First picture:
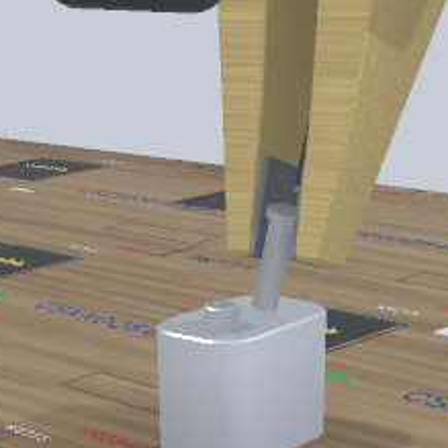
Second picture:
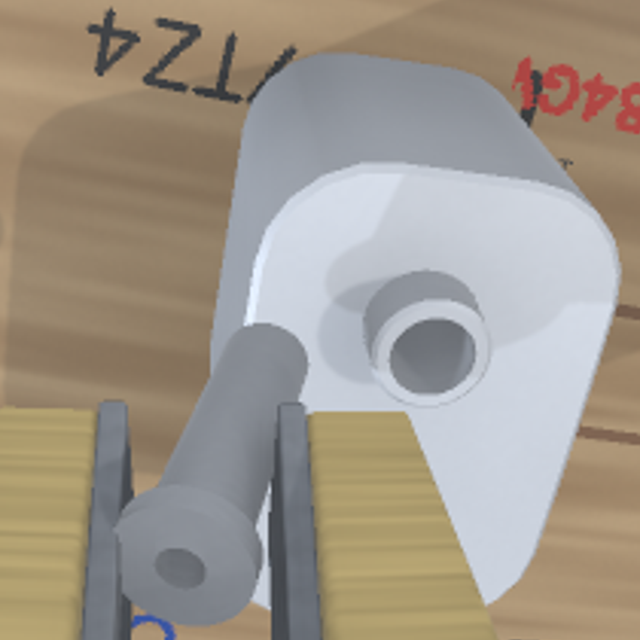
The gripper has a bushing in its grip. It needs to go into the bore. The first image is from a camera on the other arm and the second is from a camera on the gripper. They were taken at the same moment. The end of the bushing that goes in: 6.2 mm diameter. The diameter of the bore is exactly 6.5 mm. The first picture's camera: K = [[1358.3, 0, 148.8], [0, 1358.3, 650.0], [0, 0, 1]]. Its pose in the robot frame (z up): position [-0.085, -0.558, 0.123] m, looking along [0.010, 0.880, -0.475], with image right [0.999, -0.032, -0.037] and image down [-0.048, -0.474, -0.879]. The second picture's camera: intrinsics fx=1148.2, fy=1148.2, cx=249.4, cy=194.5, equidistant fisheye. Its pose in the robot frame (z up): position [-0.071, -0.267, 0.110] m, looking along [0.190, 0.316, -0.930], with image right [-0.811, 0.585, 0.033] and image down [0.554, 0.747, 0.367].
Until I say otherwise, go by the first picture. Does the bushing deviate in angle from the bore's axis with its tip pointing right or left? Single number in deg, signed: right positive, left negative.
-11
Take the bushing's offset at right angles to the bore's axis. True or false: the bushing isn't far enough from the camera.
True
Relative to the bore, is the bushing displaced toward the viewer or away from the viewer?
Toward the viewer
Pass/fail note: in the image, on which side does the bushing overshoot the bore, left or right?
Right
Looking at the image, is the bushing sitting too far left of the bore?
No
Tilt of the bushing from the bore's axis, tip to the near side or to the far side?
Far side
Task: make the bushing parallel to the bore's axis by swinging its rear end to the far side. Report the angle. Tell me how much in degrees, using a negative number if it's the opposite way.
8
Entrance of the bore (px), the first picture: (221, 304)
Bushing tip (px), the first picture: (264, 306)
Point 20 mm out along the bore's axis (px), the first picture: (220, 220)
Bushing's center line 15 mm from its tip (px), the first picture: (277, 246)
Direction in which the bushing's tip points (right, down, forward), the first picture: [-0.15, 0.79, 0.59]
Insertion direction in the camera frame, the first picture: [0.04, 0.88, 0.47]
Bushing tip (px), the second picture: (265, 361)
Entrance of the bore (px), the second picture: (433, 357)
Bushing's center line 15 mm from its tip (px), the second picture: (217, 479)
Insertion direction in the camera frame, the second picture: [-0.03, -0.37, 0.93]
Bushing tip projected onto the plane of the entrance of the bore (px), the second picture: (265, 355)
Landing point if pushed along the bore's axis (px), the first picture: (264, 310)
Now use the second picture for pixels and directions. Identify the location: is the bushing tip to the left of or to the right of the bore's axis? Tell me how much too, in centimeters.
1.19 cm left
